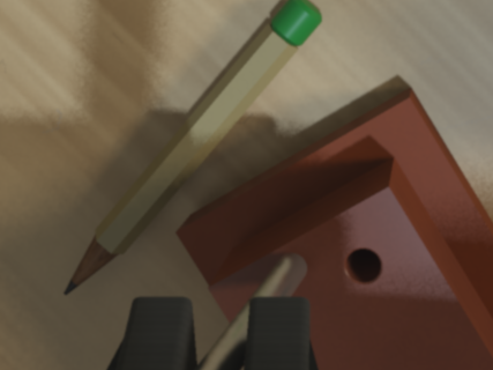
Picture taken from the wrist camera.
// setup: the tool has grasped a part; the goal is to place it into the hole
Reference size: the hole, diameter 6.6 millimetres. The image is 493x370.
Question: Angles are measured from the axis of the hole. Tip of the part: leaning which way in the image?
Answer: Right

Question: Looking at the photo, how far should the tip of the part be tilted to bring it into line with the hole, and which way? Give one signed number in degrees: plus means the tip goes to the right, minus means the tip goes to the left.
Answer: -7°

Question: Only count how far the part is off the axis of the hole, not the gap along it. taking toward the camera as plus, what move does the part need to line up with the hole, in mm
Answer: +4 mm

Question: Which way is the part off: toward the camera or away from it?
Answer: Away from the camera, 4 mm.

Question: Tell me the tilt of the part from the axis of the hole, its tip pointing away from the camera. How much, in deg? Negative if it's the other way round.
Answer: -6

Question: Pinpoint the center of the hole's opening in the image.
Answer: [363, 266]

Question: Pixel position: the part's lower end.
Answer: [292, 267]

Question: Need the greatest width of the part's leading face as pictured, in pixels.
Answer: 30 px

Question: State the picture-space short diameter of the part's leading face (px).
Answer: 27 px

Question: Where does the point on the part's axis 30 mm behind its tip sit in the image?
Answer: [237, 343]

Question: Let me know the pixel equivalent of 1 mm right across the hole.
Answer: 5.4

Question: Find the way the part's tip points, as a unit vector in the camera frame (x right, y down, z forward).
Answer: [0.26, -0.20, 0.94]

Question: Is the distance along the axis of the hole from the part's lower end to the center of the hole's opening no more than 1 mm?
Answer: yes

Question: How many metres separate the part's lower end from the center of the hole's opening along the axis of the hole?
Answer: 0.001 m

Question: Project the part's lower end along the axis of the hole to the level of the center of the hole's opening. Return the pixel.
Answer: [293, 265]
